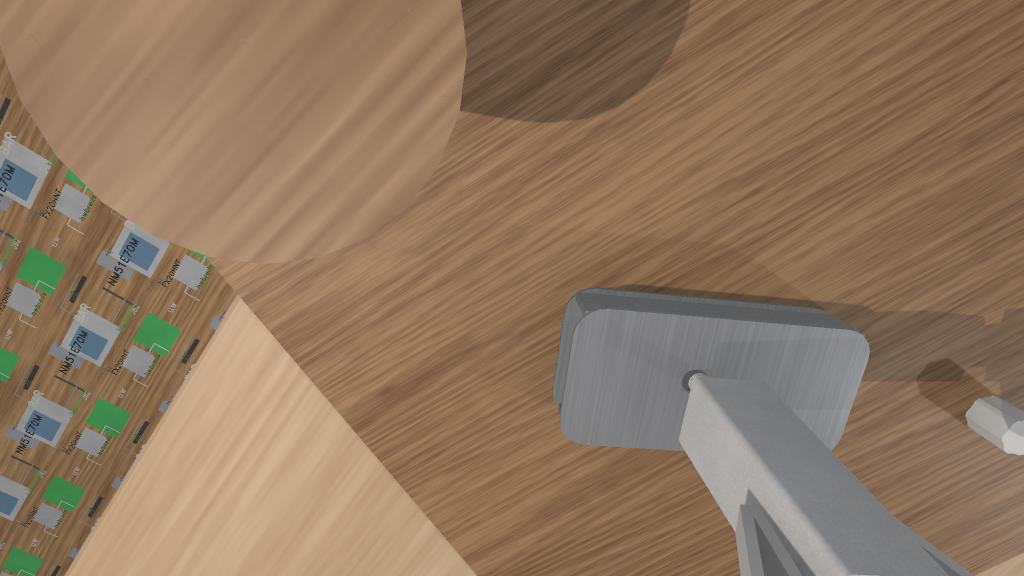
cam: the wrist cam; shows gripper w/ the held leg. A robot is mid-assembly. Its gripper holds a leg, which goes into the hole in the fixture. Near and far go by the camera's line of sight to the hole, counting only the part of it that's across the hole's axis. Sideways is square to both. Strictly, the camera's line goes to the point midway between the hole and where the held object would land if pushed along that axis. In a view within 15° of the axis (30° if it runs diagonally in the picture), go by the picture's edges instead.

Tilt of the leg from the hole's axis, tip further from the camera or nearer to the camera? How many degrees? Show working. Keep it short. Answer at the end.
If it were straight, the leg would be seen about 35° from end-on
It's seen about 35° from end-on
Its tail end leans 35 - 35 = 0°
=> 0°

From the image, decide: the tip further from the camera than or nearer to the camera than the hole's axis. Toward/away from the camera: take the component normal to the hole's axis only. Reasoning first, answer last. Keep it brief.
Tip at [698, 381], hole at [694, 381]
Gap along the axis ≈ 3.2 mm
Pushed straight in, it lands at [695, 377]
Its miss has a component of 2.9 px nearer to the camera
Scale that way ≈ 2.23 px/mm
Offset = 2.9 / 2.23 = 1.3 mm
=> Nearer

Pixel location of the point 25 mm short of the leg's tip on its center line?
[725, 417]

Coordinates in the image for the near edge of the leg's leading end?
[693, 374]

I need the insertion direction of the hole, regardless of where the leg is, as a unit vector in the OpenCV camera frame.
[-0.06, -0.32, 0.94]

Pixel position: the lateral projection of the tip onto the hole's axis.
[697, 385]
